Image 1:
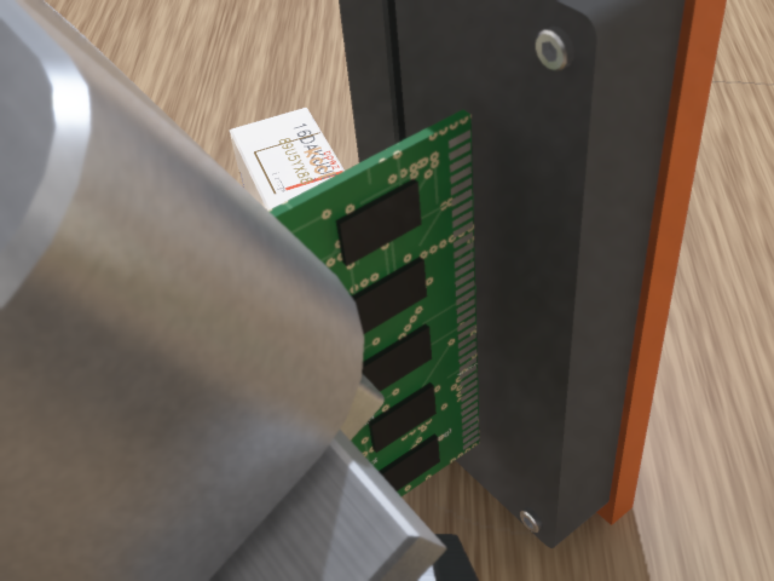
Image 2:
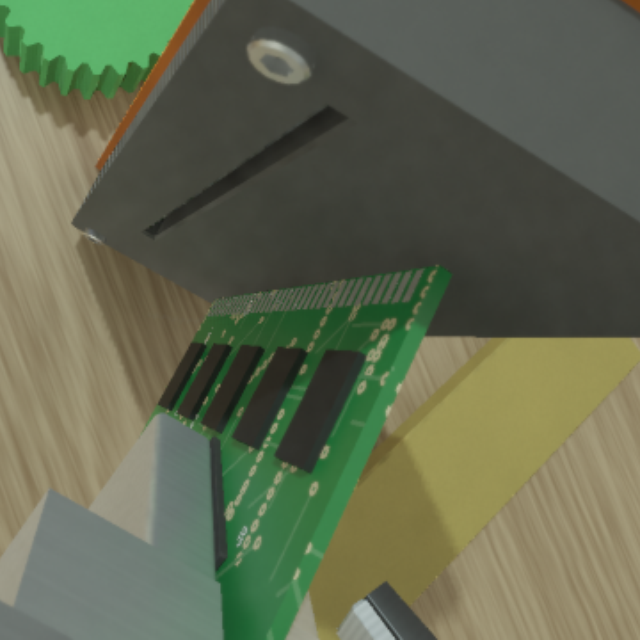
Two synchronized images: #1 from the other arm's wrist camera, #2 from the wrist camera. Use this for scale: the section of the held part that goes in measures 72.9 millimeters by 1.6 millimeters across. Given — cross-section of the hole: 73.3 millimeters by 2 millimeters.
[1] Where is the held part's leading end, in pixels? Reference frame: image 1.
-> (473, 303)
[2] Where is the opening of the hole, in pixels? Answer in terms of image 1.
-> (405, 195)
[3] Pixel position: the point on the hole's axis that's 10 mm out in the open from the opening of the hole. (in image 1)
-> (356, 223)
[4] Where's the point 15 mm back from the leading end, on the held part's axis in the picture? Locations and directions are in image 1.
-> (397, 350)
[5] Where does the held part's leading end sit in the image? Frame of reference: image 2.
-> (294, 289)
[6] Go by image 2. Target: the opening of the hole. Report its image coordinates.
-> (207, 198)
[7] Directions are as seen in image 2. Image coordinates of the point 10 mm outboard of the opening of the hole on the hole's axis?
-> (171, 267)
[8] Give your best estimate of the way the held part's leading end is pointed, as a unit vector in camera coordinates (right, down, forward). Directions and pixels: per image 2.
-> [0.49, -0.83, 0.26]
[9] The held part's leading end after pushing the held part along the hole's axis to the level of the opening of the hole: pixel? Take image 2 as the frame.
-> (300, 275)
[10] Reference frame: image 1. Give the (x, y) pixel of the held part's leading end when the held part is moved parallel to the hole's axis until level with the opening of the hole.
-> (484, 296)
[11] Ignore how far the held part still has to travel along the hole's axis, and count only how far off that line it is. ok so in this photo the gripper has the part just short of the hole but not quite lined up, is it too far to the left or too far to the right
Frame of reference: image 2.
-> too far to the right
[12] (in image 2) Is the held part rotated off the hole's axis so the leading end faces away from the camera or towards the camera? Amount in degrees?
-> 0.4° away
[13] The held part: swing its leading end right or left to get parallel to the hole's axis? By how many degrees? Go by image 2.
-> 2.4° left
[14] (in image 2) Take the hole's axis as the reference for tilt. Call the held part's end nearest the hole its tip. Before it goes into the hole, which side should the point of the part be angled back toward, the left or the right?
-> It should be angled back toward the left.
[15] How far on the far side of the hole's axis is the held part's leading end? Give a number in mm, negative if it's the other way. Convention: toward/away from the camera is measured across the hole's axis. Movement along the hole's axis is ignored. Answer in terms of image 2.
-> 14.1
